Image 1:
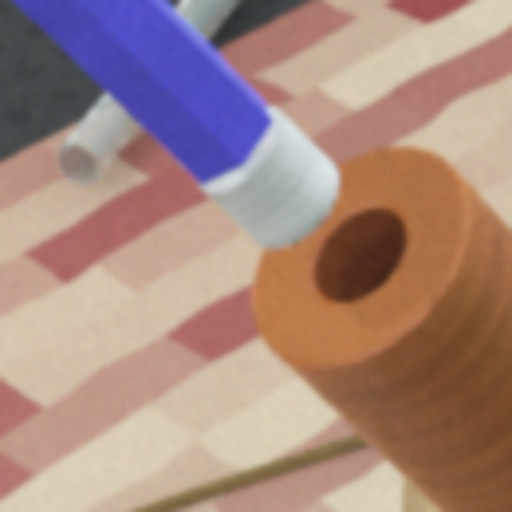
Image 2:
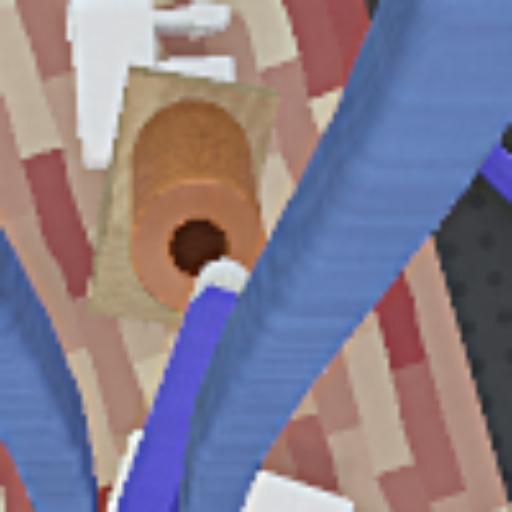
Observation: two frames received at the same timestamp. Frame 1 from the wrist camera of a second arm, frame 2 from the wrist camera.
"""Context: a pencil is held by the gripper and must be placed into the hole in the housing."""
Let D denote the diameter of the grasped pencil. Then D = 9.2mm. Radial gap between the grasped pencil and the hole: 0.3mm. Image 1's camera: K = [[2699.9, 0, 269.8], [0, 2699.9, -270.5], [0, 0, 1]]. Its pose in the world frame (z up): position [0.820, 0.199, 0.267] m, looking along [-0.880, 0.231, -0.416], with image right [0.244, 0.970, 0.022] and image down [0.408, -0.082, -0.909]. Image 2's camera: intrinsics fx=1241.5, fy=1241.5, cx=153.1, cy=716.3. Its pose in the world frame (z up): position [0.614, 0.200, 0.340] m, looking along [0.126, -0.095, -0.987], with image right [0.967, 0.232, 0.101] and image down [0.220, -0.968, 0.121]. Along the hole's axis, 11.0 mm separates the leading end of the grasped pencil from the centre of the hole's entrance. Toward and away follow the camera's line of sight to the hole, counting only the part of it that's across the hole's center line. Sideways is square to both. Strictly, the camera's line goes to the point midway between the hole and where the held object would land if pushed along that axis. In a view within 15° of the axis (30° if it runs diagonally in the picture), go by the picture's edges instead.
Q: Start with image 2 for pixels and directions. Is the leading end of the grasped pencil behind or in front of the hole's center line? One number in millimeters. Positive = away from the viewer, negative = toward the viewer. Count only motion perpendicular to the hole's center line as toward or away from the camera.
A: 1.6
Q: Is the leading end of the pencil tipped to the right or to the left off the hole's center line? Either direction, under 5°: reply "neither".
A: right
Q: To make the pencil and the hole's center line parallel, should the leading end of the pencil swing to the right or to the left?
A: left
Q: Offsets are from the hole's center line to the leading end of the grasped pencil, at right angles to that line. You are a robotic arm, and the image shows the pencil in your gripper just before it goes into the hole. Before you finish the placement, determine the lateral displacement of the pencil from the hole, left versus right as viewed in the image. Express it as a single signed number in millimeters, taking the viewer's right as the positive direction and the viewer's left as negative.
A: +3.9 mm
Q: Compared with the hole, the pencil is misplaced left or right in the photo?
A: Right
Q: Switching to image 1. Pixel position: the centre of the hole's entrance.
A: [357, 251]
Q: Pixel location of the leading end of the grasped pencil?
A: [303, 212]
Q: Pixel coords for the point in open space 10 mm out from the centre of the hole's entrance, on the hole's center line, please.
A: [295, 189]
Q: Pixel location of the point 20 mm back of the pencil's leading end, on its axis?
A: [151, 61]
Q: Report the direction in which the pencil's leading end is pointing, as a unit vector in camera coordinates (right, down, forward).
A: [0.63, 0.69, 0.36]
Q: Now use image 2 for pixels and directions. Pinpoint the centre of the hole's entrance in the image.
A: [198, 249]
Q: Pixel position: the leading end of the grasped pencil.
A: [225, 284]
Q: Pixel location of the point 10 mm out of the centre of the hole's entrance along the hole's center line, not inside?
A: [200, 275]
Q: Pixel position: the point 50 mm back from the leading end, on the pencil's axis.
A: [172, 449]
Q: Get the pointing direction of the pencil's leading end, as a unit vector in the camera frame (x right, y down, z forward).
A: [0.18, -0.68, 0.71]
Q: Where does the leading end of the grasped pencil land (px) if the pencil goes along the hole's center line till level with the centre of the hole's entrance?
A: [222, 255]
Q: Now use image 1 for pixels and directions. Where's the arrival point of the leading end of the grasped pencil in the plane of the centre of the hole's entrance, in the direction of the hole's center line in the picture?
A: [371, 282]
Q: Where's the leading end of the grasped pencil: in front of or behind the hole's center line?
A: in front
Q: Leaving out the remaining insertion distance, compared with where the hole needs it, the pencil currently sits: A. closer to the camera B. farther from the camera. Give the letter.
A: A
